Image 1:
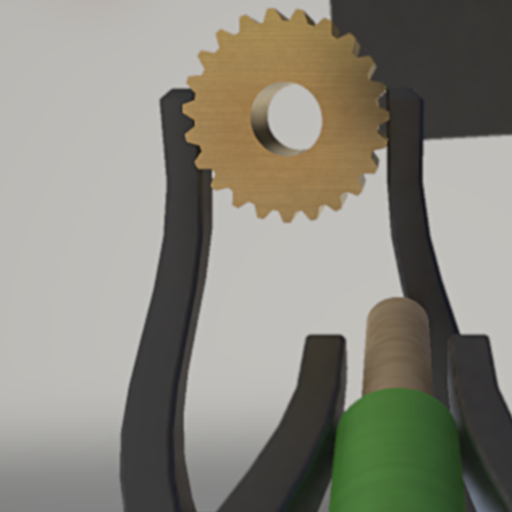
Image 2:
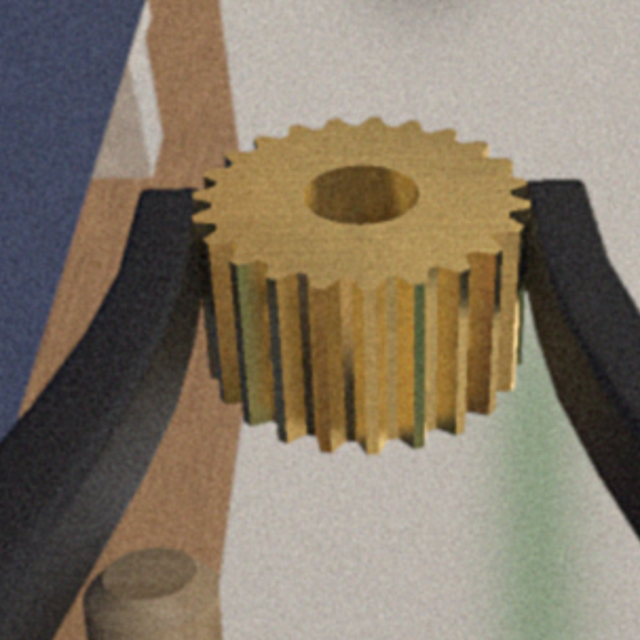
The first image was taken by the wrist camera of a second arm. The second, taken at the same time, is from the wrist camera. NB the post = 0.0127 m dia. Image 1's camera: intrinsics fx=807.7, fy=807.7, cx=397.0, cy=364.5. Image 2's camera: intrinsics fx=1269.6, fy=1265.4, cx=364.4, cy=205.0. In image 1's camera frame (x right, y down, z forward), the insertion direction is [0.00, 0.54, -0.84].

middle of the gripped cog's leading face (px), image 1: (286, 119)
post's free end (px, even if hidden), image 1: (397, 319)
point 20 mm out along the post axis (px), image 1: (397, 276)
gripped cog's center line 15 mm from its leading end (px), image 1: (295, 117)
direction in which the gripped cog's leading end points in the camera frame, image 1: [0.01, 0.31, -0.95]
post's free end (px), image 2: (149, 573)
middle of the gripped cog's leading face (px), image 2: (364, 348)
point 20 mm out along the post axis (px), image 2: (132, 377)
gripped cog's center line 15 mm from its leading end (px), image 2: (362, 245)
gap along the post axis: 5.1 mm
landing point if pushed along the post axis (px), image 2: (365, 386)
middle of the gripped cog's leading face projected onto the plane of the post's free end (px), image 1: (282, 127)
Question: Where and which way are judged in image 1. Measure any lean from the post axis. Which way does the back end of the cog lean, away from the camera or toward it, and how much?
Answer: Away from the camera, 14 degrees.
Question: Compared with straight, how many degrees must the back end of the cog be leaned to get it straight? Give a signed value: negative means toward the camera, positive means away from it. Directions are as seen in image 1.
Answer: -14°
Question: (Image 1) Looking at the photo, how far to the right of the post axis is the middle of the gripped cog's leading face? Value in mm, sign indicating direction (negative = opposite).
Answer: -26.8
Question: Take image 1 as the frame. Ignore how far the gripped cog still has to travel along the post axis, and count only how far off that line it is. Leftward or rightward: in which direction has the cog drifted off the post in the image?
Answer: Leftward
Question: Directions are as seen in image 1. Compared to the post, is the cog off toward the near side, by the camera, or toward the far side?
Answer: Toward the near side, 35.5 mm.
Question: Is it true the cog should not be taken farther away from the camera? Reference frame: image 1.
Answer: No
